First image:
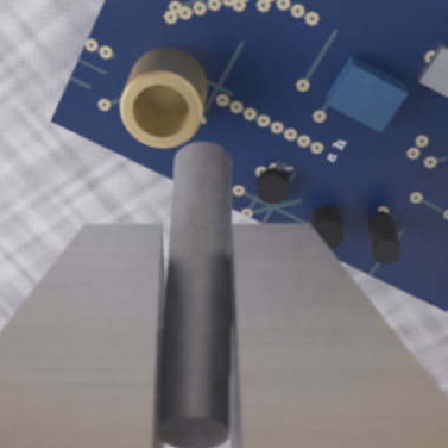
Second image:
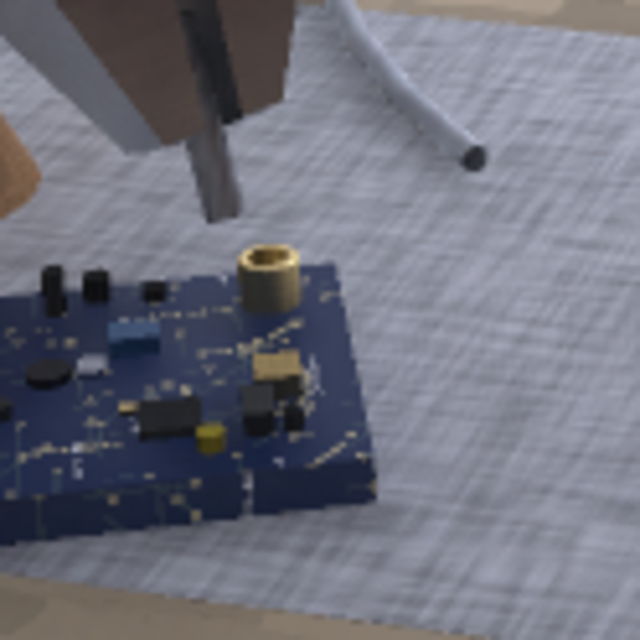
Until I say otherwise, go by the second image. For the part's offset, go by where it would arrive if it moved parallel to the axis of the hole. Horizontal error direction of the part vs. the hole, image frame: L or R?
L

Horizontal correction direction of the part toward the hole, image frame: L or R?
R

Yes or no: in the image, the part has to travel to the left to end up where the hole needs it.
No

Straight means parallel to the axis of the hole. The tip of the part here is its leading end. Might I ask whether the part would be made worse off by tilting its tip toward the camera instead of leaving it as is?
Yes

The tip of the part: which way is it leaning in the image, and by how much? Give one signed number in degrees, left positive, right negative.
-12°

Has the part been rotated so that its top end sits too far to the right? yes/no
no
